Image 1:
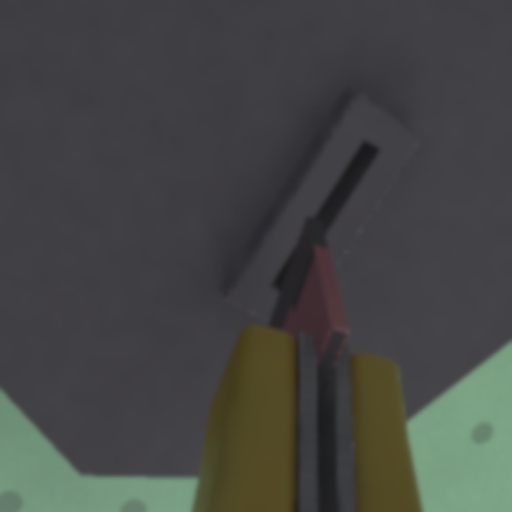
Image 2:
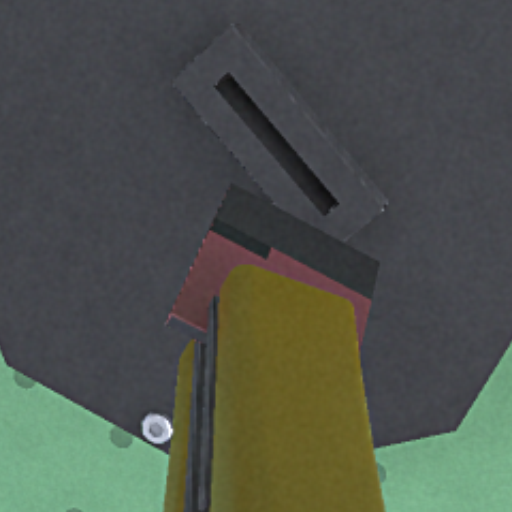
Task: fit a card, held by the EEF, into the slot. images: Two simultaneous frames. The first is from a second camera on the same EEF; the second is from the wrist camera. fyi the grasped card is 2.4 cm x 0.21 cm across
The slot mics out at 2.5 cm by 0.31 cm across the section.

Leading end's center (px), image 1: (286, 294)
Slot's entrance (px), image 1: (324, 218)
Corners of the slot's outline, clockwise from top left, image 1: (364, 138), (380, 149), (285, 296), (269, 286)
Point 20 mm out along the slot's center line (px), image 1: (382, 262)
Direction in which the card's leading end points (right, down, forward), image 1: [-0.08, -0.52, 0.85]
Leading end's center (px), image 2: (303, 227)
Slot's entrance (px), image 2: (276, 145)
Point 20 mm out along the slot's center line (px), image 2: (241, 172)
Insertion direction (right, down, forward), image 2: [0.24, -0.34, 0.91]
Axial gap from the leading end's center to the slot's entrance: 0.7 cm
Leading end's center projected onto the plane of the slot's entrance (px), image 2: (314, 214)
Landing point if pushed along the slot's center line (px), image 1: (268, 276)
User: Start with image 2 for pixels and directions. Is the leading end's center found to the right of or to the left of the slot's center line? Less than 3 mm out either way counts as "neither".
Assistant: Right
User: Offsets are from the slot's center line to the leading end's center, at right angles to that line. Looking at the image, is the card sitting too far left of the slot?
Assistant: No
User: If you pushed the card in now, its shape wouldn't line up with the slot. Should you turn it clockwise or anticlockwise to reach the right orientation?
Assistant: Turn it clockwise.
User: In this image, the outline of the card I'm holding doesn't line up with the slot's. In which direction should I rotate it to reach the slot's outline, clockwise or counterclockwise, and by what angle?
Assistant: Clockwise, 18°.
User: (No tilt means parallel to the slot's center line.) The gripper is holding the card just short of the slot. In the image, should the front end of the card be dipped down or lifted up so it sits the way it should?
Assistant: down
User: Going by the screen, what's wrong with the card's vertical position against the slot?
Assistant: It's low
